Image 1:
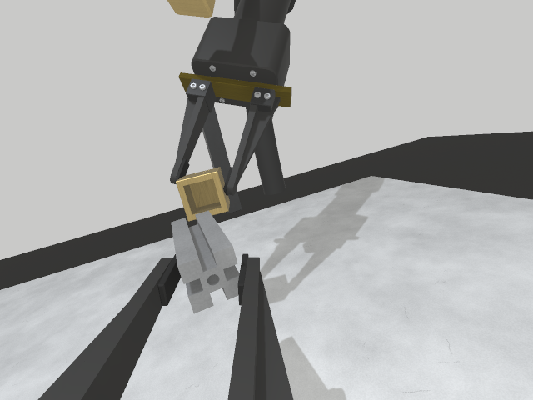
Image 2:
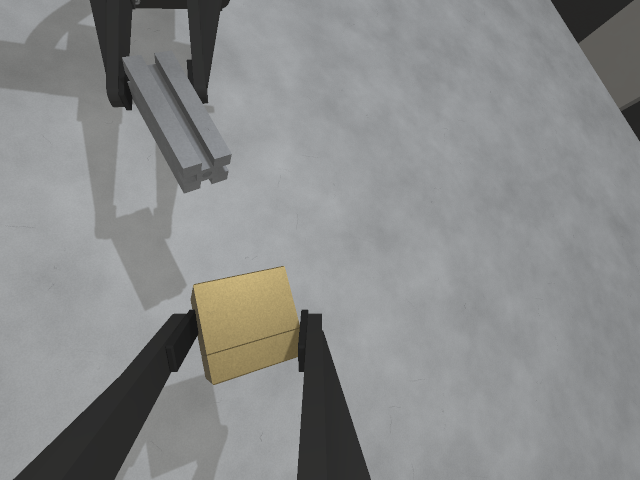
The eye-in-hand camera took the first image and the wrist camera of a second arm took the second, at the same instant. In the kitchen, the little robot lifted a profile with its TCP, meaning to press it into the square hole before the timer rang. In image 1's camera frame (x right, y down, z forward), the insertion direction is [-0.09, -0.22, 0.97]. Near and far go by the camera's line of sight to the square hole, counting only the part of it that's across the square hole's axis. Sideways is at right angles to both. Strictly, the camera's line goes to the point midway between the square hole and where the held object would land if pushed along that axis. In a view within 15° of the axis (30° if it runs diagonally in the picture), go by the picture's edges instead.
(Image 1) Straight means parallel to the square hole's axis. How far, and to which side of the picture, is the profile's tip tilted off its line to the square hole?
13° to the left
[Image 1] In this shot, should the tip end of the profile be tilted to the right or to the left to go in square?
It should be tilted to the right.
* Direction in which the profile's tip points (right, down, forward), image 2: [0.51, 0.85, -0.14]
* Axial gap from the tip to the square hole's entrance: 48.4 mm
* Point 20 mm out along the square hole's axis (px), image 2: (223, 230)
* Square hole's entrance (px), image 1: (202, 196)
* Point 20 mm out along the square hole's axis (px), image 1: (198, 203)
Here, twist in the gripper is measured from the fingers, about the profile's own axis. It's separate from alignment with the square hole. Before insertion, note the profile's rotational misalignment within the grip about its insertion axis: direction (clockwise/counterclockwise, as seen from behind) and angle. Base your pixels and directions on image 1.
Counterclockwise, 12°
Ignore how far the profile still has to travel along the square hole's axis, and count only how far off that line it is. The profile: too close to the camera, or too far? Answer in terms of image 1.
Too far
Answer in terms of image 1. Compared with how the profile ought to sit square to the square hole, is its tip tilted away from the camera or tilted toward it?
Away from the camera
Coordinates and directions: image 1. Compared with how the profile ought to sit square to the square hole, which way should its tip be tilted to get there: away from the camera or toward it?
Toward it
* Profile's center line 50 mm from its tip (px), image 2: (154, 80)
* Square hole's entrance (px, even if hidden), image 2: (234, 282)
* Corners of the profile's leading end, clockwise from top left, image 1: (170, 222), (208, 210), (218, 243), (182, 256)
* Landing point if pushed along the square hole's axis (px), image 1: (205, 210)
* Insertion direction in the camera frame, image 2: [0.27, 0.94, -0.21]
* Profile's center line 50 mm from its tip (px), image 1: (211, 274)
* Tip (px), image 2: (207, 174)
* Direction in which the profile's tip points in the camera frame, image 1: [-0.35, -0.20, 0.91]
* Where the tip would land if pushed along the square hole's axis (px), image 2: (232, 287)
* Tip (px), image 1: (195, 233)
